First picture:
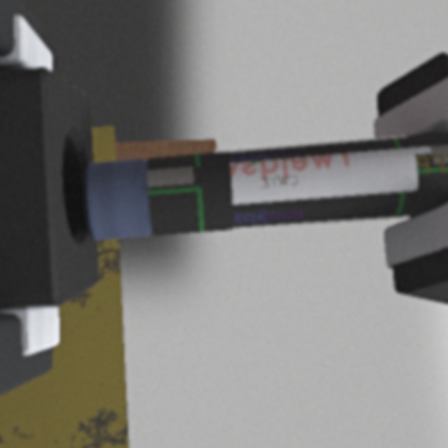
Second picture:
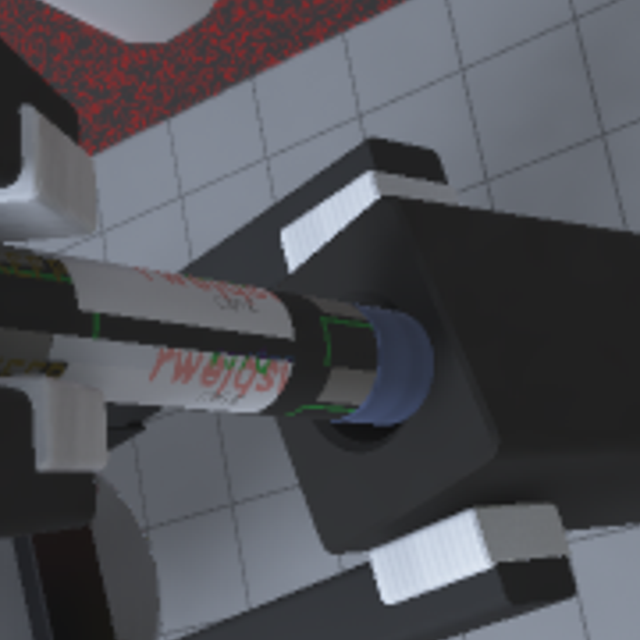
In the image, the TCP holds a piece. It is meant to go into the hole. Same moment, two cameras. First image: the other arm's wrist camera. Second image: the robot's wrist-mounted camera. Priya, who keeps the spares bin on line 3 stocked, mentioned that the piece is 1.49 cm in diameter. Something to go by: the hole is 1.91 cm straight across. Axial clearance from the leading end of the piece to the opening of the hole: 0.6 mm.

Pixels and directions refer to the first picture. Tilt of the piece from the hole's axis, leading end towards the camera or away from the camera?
Towards
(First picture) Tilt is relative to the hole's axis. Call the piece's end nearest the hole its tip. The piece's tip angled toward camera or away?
toward
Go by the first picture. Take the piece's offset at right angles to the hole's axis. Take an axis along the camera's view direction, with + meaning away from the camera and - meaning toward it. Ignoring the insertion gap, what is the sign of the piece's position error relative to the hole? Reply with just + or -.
+
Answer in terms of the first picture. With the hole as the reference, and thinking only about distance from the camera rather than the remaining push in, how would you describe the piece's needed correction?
Closer to the camera
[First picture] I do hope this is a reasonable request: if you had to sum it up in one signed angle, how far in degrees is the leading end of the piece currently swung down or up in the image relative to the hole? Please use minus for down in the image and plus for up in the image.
-2°
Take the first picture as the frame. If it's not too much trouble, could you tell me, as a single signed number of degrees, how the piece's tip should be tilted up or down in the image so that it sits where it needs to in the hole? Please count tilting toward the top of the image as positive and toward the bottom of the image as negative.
+2°
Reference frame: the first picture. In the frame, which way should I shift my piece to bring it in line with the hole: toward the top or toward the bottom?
top
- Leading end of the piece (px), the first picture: (88, 202)
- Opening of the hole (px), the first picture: (77, 186)
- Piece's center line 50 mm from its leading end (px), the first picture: (356, 180)
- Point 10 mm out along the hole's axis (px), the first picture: (130, 183)
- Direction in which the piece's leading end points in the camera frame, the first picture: [-0.99, 0.06, 0.14]
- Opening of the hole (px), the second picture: (357, 372)
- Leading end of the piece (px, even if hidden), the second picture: (392, 368)
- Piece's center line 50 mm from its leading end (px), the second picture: (96, 331)
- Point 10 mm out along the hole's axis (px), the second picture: (305, 370)
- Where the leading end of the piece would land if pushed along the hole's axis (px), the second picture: (395, 368)
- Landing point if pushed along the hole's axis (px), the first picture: (85, 202)
